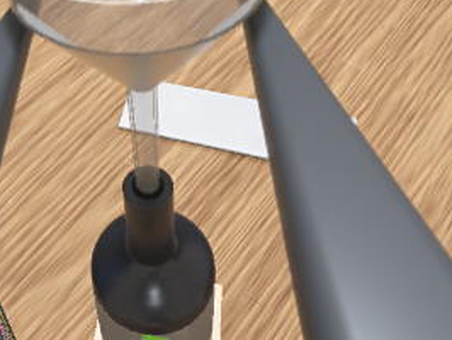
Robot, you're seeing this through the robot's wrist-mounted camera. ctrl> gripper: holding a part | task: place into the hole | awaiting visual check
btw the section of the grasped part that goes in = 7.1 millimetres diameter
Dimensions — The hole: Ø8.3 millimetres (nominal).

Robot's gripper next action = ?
It's lined up and straight, so guide it straight in.

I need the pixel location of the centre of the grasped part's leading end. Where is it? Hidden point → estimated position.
(147, 183)

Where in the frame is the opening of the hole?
(147, 185)

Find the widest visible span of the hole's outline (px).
33

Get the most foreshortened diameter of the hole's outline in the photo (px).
28

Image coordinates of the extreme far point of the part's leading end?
(147, 173)

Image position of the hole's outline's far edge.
(146, 171)

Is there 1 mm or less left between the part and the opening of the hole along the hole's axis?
yes

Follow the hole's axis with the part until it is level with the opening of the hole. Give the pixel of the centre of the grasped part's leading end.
(147, 185)

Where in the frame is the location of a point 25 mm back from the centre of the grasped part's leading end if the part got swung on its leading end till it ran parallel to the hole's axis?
(143, 114)
